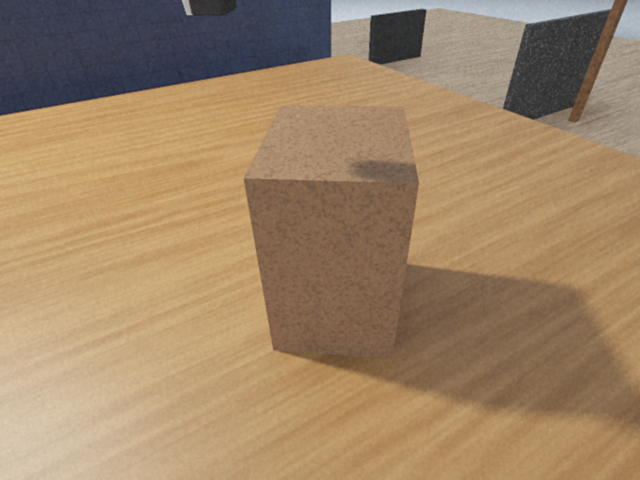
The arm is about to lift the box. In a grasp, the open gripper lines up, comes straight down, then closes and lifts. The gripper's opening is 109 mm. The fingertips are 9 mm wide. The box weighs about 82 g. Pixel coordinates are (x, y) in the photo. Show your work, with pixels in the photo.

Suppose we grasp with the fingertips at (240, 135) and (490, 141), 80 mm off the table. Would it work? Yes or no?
Way in: clear.
The fingers overlap it by 11 mm from their tips.
Width at the pads: 55 mm
Once gripped, the pads press on it head-on.
Weight: about 82 g
Center of mass: (336, 232), 23 mm horizontally from the middle of where it's gripped
The pads can hold that.
Answer: Yes
